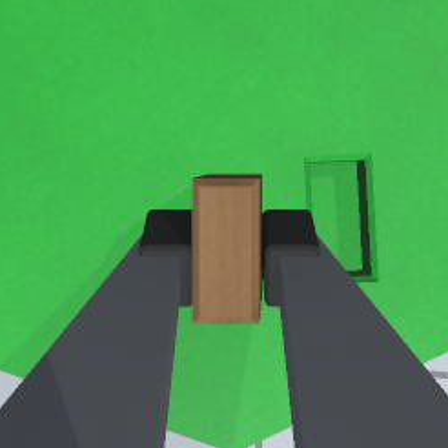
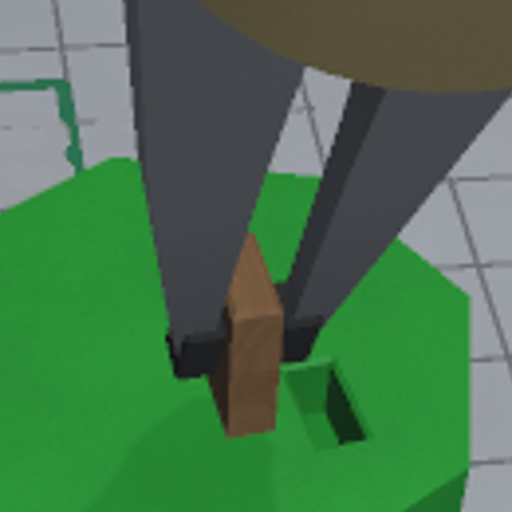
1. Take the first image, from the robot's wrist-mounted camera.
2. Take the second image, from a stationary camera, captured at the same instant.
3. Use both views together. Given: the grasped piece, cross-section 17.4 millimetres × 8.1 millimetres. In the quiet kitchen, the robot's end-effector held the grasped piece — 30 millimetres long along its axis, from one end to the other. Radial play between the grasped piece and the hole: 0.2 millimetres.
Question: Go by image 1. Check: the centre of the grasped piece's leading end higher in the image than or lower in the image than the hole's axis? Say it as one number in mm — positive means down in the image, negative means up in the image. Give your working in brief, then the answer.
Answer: Tip at (234, 233), hole at (341, 219)
Gap along the axis ≈ 6.7 mm
Pushed straight in, it lands at (235, 231)
Its miss has a component of 13.0 px down in the image
Scale that way ≈ 6.56 px/mm
Offset = 13.0 / 6.56 = 2.0 mm
So: 2.0
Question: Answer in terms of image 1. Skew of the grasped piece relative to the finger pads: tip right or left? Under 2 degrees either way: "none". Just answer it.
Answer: right
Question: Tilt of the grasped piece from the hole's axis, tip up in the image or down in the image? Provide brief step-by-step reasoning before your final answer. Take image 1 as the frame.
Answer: Tip at (234, 233)
30 mm back along its center line: (225, 251)
If it were straight, that would be at (233, 243)
The difference has a component of 8.7 px down in the image
At about 8.46 px/mm, that's 8.7 / 8.46 = 1.0 mm
Its back end leans asin(1.0 / 30) = 2° that way, so its tip points up in the image
So: up
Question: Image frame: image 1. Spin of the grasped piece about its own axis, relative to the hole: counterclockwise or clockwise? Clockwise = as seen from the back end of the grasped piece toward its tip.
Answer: clockwise
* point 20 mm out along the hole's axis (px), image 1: (355, 222)
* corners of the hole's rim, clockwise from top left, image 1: (310, 162), (365, 159), (372, 276), (316, 279)
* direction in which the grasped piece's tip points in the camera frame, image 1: [0.04, -0.02, 1.00]
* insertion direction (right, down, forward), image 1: [0.01, 0.01, 1.00]
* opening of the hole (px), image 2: (325, 401)
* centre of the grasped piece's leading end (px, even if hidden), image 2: (237, 398)
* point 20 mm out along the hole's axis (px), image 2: (335, 318)
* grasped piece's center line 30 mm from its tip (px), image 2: (243, 272)
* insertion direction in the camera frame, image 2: [-0.04, 0.70, 0.72]
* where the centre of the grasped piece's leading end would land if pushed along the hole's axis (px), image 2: (234, 425)
